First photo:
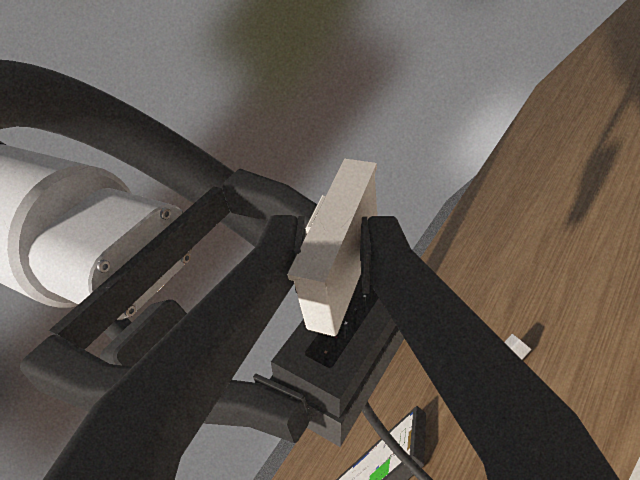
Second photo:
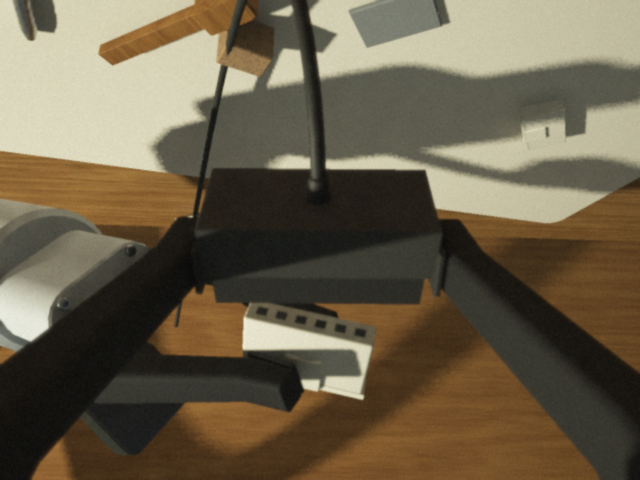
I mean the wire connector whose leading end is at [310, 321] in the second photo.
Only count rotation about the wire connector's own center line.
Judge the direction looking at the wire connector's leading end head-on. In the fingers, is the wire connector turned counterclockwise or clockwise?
Counterclockwise
